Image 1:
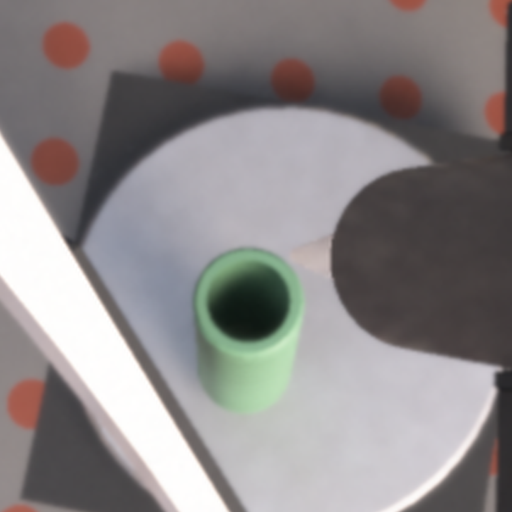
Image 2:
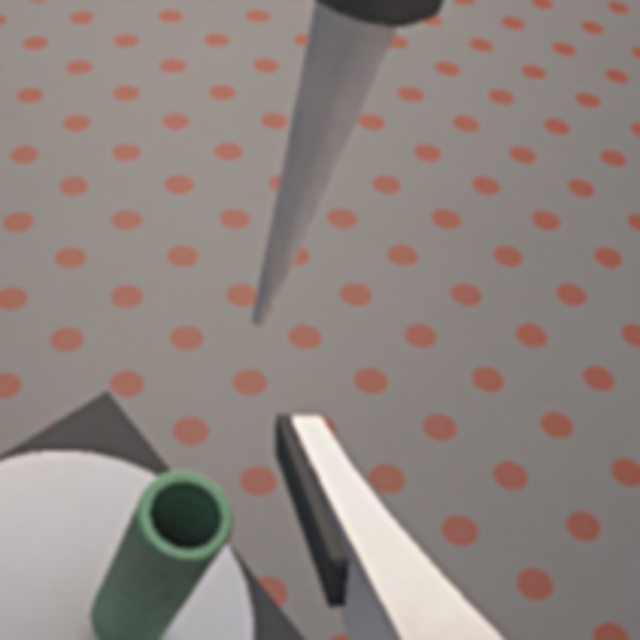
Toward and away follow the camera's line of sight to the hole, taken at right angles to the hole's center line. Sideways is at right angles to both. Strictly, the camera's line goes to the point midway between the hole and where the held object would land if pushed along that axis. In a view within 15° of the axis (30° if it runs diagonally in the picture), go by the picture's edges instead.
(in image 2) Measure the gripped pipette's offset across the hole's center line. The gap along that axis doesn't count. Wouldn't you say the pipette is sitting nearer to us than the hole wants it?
No
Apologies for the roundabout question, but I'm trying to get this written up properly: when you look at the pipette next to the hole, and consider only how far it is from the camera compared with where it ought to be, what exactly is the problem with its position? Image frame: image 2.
It's too far from the camera
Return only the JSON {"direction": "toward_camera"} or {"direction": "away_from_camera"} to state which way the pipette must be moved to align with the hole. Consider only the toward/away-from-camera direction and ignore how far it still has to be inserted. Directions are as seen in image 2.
{"direction": "toward_camera"}
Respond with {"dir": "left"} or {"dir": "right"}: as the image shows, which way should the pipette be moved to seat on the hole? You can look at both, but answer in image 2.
{"dir": "right"}
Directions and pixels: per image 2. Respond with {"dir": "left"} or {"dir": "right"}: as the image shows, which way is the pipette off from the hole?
{"dir": "left"}
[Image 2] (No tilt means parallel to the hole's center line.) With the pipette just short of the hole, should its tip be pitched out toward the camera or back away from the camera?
Back away from the camera
